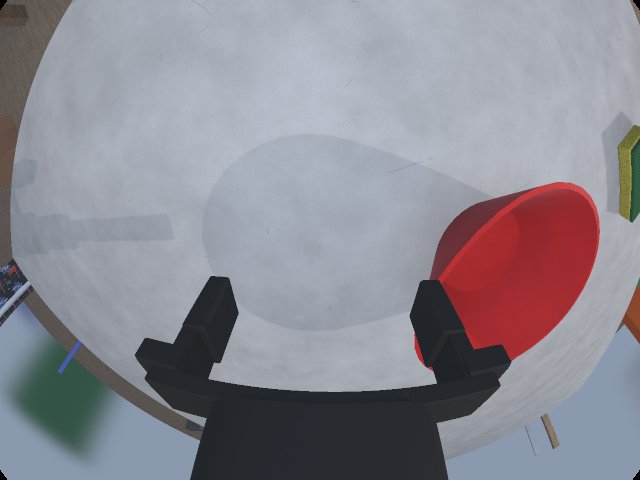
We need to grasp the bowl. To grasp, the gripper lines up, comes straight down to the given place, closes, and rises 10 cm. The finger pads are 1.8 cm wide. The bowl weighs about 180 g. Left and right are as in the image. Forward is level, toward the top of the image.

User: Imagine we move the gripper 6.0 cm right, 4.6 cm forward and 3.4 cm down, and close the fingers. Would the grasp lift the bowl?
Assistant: No.

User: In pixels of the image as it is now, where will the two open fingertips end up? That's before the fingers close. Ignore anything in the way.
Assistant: (375, 168) and (507, 183)

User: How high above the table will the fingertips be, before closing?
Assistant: 4.3 cm

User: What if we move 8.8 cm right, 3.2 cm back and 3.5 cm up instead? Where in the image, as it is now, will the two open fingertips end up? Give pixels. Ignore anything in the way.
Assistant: (437, 403) and (549, 369)

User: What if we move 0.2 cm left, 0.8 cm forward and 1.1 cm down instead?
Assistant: (233, 265) and (405, 269)

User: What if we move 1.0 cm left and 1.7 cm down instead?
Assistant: (225, 272) and (383, 276)

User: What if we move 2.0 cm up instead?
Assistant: (219, 332) and (428, 336)
